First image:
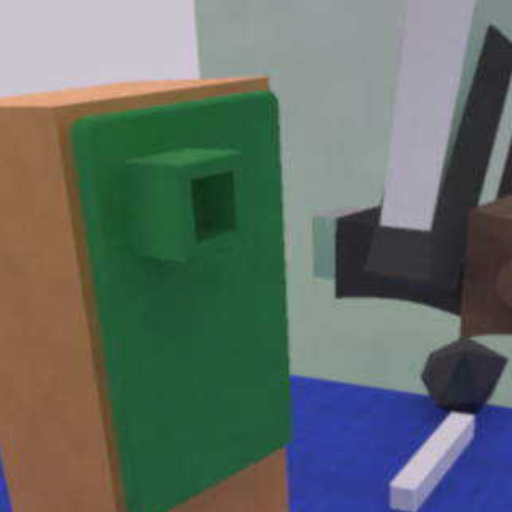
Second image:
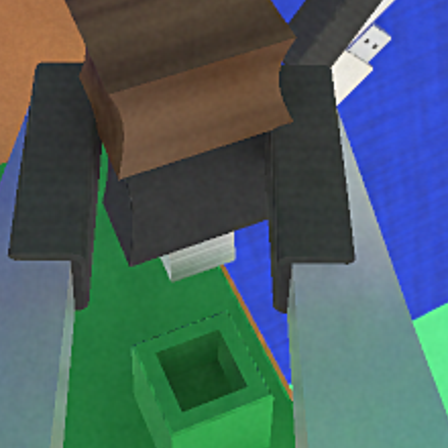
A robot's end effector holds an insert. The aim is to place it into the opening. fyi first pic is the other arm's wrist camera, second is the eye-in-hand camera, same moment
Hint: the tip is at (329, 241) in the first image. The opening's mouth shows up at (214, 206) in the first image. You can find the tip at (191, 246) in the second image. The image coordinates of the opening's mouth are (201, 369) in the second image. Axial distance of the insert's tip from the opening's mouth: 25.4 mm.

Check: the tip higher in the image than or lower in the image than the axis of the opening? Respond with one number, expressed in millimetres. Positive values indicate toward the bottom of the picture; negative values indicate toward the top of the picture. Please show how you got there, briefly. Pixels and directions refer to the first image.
Tip at (329, 241), opening at (214, 206)
Gap along the axis ≈ 25.4 mm
Pushed straight in, it lands at (216, 227)
Its miss has a component of 20.5 px toward the bottom of the picture
Scale that way ≈ 5.88 px/mm
Offset = 20.5 / 5.88 = 3.5 mm
Final answer: 3.5

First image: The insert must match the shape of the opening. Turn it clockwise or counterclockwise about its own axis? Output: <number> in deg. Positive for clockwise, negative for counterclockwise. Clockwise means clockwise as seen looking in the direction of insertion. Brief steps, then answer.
Across its tip, its midline runs from (329, 212) to (329, 269)
Matched to the opening, that would run from (328, 212) to (329, 268)
So it's rolled about 2° clockwise
Final answer: -2

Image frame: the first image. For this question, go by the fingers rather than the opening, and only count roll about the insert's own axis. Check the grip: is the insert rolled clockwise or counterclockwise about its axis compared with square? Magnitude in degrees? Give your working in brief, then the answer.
Across its tip, its midline runs from (329, 212) to (329, 269)
Square in the fingers, that would run from (335, 213) to (323, 269)
So it's rolled about 22° counterclockwise
Final answer: Counterclockwise, 22°

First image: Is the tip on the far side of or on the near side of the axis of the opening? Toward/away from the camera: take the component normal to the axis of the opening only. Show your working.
The first image: tip at (329, 241), opening at (214, 206)
The second image: tip at (191, 246), opening at (201, 369)
Let g be the gap along the axis, d the offset away from the first image's camera, and s the offset downward in the first image
s ≈ 3.5 mm
In the first image it looks 18.8 mm out along the axis: 0.71 g + 0.7 d - 0.01 s = 18.8
In the second image it looks -1.6 mm across the axis (right is positive): -0.99 d - 0.16 s = -1.6
Solving: g = 25.5 mm, d = 1.1 mm
Final answer: Far side

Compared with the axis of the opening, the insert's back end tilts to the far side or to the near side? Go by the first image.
Far side

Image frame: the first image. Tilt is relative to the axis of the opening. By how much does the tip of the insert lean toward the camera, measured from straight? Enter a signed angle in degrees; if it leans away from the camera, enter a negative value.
2°

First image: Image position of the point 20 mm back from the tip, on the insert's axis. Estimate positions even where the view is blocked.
(441, 253)

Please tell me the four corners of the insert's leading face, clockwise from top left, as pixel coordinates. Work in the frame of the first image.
(312, 217), (345, 208), (344, 263), (313, 274)

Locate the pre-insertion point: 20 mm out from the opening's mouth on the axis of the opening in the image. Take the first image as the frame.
(302, 215)

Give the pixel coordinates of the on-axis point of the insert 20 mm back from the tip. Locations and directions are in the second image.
(185, 152)

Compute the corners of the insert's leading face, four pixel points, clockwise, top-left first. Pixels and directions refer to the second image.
(150, 232), (208, 213), (232, 261), (172, 282)

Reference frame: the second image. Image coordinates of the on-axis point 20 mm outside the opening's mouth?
(201, 290)

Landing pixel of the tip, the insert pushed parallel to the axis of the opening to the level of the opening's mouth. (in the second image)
(191, 350)

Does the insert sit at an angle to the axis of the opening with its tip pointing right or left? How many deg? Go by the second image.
Right, 2°

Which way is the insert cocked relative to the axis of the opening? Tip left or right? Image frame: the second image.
Right
